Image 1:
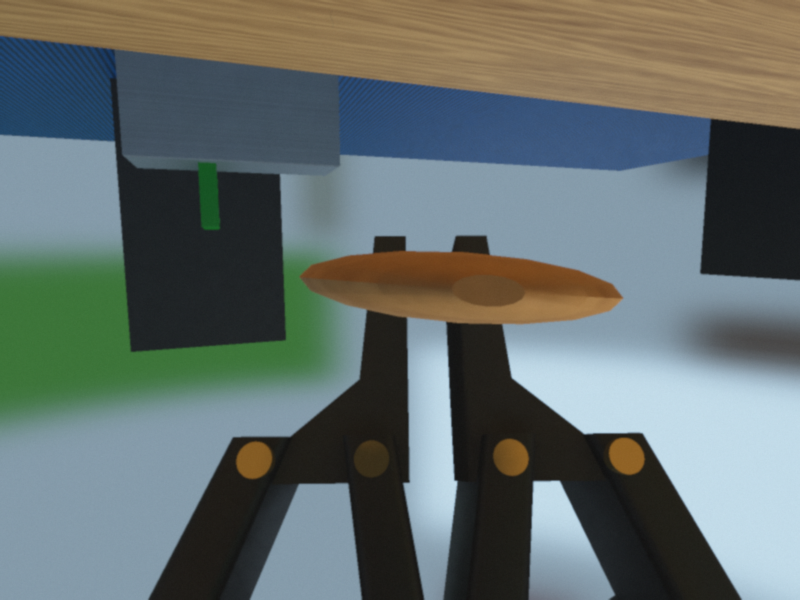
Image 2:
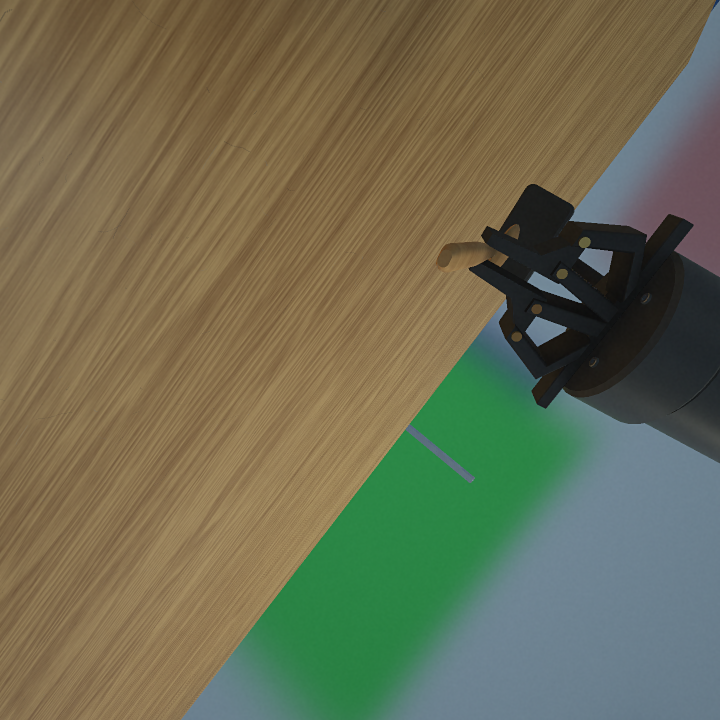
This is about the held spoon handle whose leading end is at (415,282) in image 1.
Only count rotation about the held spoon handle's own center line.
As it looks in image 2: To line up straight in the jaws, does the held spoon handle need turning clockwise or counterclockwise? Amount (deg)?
Clockwise, 4 degrees

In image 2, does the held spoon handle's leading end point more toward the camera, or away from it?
Toward
